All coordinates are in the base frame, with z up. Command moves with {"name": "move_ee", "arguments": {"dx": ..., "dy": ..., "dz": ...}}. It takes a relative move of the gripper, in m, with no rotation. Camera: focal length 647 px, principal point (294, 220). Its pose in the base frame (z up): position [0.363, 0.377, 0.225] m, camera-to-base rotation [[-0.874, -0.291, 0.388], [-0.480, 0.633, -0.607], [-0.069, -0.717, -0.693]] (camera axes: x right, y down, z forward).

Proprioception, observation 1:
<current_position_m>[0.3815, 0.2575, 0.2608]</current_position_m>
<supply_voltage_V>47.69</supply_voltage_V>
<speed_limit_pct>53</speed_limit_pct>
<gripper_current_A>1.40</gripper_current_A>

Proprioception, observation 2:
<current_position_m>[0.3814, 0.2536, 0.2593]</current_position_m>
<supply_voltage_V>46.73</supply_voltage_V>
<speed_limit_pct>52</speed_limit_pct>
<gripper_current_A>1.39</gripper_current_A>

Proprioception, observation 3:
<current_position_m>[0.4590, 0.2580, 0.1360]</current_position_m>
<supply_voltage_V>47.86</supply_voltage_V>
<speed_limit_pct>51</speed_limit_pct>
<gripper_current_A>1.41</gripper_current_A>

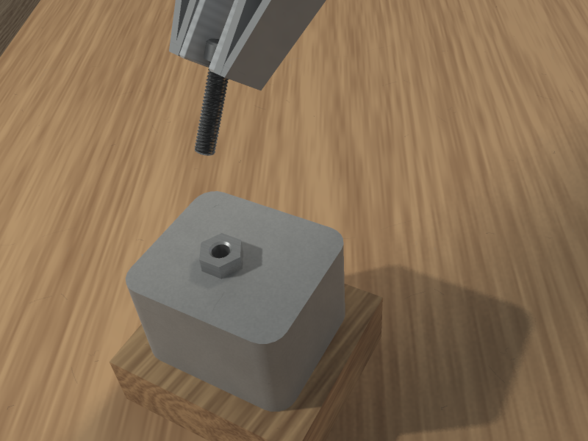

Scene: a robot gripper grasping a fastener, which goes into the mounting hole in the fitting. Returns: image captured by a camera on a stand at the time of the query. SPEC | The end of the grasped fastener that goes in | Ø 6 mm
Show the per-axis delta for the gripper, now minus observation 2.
[0.0776, 0.0044, -0.1233]

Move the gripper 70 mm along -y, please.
{"name": "move_ee", "arguments": {"dx": 0.0000, "dy": -0.0700, "dz": 0.0000}}
